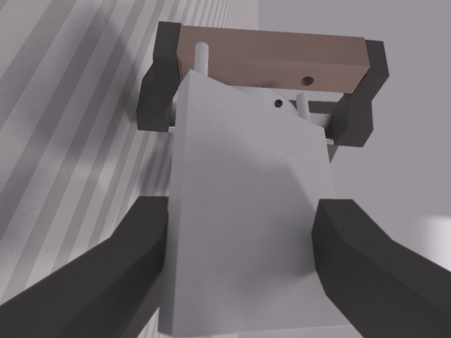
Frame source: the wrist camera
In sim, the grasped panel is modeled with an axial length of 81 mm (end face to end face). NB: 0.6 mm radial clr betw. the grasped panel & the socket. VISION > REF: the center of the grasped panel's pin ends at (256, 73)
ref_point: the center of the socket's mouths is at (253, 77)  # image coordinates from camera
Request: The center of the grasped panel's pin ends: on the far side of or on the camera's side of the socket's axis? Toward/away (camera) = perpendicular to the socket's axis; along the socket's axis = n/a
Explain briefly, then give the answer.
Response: Leading end at (256, 73), socket at (253, 77)
Gap along the axis ≈ 9.3 mm
Pushed straight in, it lands at (257, 53)
Its miss has a component of 23.8 px towards the camera
Scale that way ≈ 2.0 px/mm
Offset = 23.8 / 2.0 = 11.9 mm
Answer: Camera's side
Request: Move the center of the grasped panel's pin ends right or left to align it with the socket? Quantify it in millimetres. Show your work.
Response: Leading end at (256, 73), socket at (253, 77)
Gap along the axis ≈ 9.3 mm
Pushed straight in, it lands at (257, 53)
Its miss has a component of 2.9 px right
Scale that way ≈ 2.6 px/mm
Offset = 2.9 / 2.6 = 1.1 mm
Answer: Left, 1.1 mm
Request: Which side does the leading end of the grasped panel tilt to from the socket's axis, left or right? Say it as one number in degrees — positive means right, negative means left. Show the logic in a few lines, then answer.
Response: Leading end at (256, 73)
50 mm back along its center line: (264, 208)
If it were straight, that would be at (255, 207)
The difference has a component of 8.6 px right
At about 3.55 px/mm, that's 8.6 / 3.55 = 2.4 mm
Its rear end leans asin(2.4 / 50) = 3° that way, so its leading end points left
Answer: -3
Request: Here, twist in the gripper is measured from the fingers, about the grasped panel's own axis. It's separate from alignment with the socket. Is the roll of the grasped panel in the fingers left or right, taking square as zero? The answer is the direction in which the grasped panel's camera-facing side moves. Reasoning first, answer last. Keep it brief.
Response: Across its leading end, its midline runs from (196, 43) to (304, 97)
Square in the fingers, that would run from (189, 71) to (323, 75)
So it's rolled about 30° right
Answer: Right
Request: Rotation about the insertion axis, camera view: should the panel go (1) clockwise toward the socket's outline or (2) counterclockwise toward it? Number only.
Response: 2
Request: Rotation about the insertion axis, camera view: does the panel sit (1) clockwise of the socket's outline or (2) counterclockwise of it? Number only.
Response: 1
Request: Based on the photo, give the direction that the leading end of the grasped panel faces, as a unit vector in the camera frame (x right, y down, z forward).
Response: [0.01, -0.92, 0.39]
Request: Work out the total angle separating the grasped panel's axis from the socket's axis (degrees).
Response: 3°
